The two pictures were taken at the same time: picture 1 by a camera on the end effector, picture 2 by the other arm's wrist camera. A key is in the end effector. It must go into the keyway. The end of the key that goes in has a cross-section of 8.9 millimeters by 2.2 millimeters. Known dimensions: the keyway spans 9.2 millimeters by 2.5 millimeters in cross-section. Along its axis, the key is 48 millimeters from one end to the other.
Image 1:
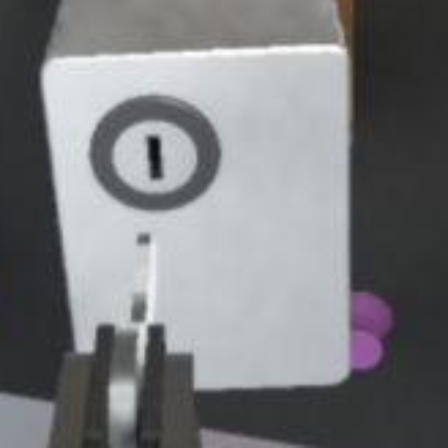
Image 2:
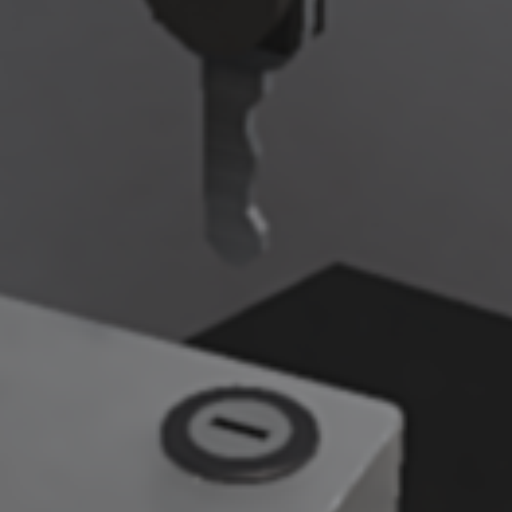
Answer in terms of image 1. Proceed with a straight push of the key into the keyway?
Yes. It's lined up and straight, so push it straight in.
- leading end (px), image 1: (148, 244)
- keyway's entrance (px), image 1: (154, 157)
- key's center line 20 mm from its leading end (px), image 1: (140, 324)
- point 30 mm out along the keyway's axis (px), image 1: (147, 255)
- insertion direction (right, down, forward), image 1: [0.00, -0.45, 0.89]
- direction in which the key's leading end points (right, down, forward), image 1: [0.01, -0.45, 0.89]
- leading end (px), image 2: (238, 262)
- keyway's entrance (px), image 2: (240, 428)
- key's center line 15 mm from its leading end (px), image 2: (237, 158)
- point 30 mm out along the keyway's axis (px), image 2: (237, 241)
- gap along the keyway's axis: 26.9 mm
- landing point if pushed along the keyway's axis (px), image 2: (240, 428)
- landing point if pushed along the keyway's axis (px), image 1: (155, 157)
